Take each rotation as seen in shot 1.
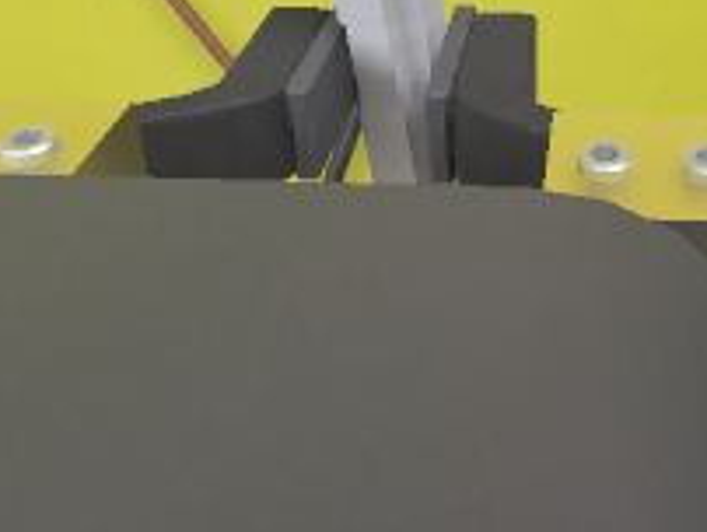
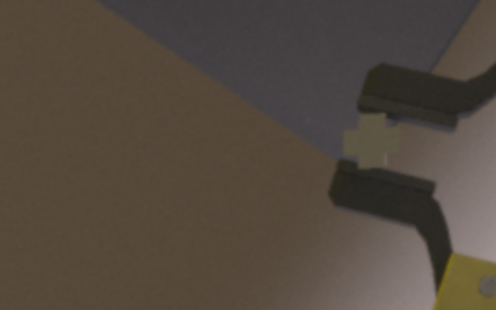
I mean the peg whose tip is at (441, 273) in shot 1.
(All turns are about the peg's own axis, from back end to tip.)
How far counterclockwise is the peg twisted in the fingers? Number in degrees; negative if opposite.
-17
